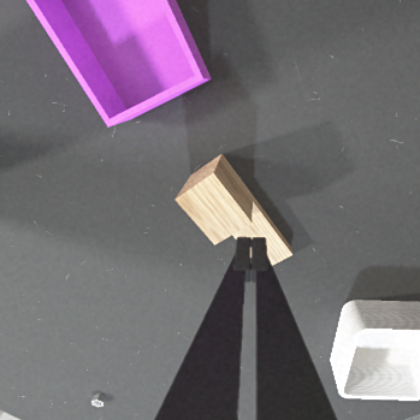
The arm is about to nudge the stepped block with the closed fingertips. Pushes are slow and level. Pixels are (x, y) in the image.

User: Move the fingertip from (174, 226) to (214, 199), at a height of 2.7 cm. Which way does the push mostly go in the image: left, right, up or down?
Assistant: right

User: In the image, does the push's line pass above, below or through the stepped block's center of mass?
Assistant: Above it

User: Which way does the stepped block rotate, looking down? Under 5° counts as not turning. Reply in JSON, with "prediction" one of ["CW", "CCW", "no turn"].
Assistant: {"prediction": "CW"}
